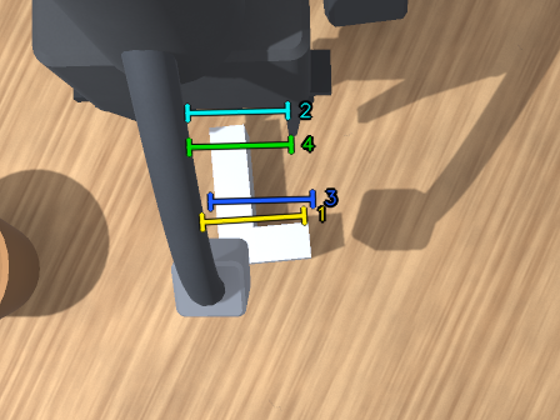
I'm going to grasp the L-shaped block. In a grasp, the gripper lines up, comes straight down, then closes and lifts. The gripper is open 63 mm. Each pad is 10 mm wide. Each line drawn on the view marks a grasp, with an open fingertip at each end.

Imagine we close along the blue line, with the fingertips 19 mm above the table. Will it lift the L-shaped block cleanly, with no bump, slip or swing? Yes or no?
Yes
